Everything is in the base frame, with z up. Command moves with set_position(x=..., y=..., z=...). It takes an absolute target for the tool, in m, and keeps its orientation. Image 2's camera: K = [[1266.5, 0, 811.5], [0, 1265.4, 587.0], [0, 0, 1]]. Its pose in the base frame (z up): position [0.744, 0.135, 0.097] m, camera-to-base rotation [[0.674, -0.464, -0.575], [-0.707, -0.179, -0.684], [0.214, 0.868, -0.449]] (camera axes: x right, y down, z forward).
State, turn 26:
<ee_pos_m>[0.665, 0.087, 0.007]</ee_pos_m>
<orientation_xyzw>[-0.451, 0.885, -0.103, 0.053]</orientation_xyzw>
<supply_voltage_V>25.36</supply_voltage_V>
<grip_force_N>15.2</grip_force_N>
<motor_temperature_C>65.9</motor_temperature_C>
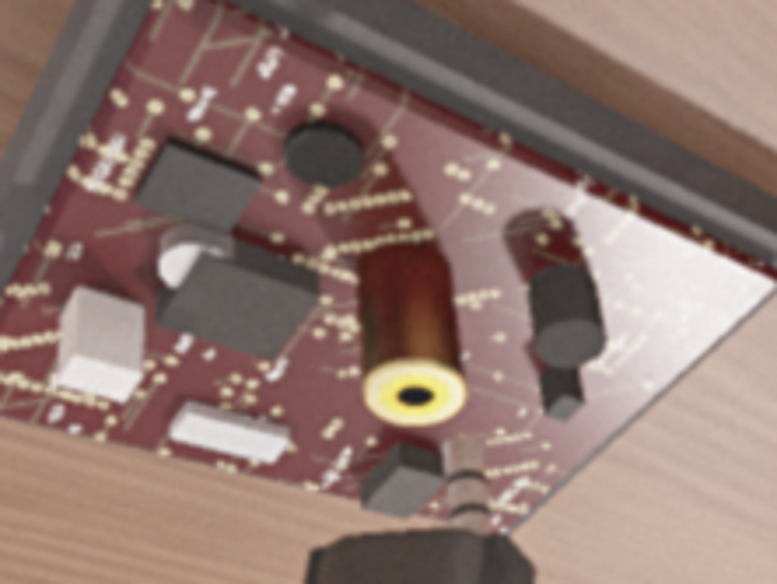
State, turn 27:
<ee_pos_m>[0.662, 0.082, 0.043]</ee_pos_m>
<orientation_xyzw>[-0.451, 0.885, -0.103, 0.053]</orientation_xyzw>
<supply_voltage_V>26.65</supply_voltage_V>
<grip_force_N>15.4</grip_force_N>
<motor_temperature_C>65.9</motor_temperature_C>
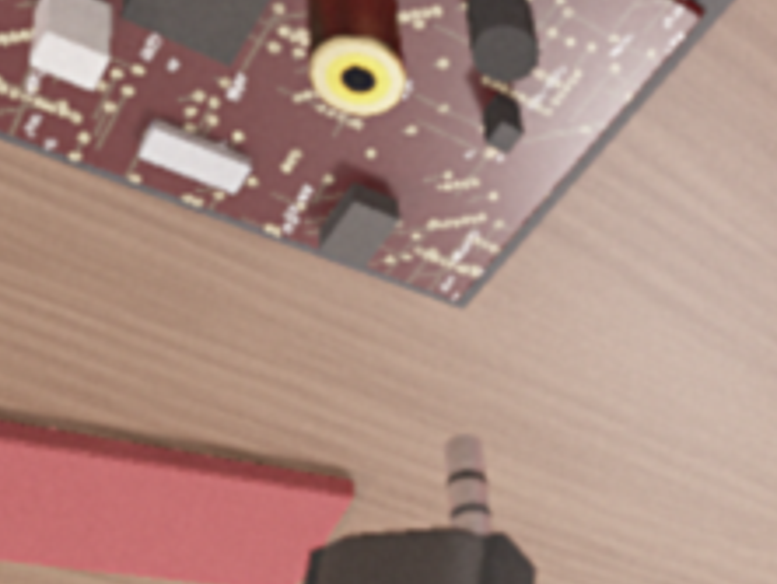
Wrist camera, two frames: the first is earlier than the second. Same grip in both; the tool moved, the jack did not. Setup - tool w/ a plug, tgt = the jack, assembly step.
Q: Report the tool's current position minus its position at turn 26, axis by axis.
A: [-0.003, -0.005, 0.036]
